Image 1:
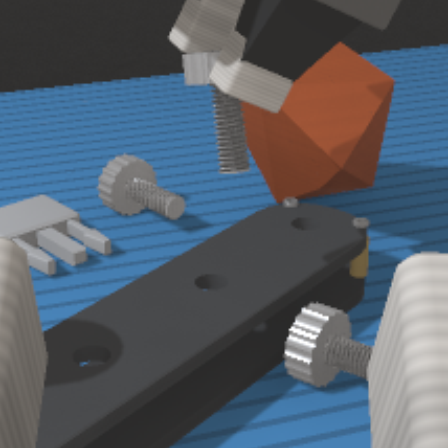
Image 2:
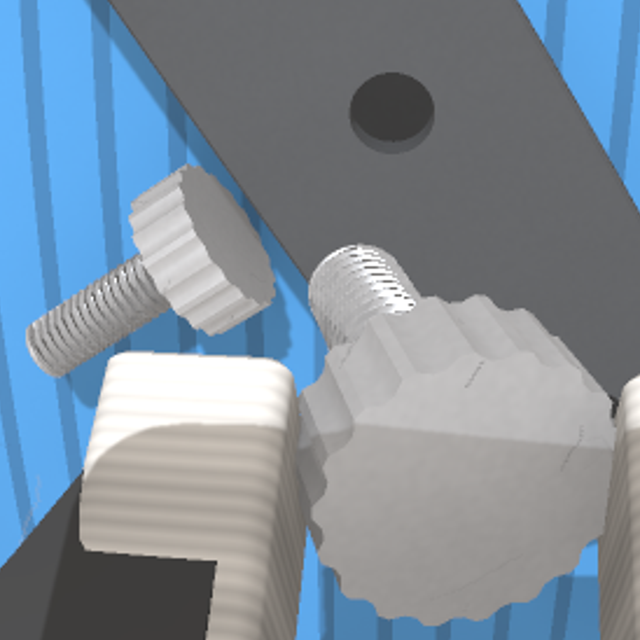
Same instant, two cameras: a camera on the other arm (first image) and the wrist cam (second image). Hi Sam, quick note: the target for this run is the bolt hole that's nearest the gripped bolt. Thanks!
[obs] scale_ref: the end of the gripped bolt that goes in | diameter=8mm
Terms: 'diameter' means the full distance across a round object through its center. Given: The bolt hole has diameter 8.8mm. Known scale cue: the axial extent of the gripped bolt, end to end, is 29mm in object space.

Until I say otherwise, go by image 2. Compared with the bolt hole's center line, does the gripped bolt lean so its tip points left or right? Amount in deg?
left, 15.5 degrees
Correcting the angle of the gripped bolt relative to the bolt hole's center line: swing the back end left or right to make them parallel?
left
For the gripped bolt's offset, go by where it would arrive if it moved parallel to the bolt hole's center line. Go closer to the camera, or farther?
Closer.
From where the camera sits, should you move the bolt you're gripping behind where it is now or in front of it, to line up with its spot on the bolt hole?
In front
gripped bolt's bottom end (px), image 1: (234, 171)
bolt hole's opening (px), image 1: (211, 282)
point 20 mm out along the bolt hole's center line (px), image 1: (210, 209)
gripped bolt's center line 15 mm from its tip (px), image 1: (228, 110)
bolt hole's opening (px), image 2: (392, 113)
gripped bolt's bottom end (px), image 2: (355, 288)
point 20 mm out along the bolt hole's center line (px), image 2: (390, 180)
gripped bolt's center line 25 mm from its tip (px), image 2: (452, 458)
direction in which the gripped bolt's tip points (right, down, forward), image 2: [-0.30, -0.41, 0.86]
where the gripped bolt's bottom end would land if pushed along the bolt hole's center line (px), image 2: (366, 162)
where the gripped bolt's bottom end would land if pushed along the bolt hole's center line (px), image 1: (235, 283)
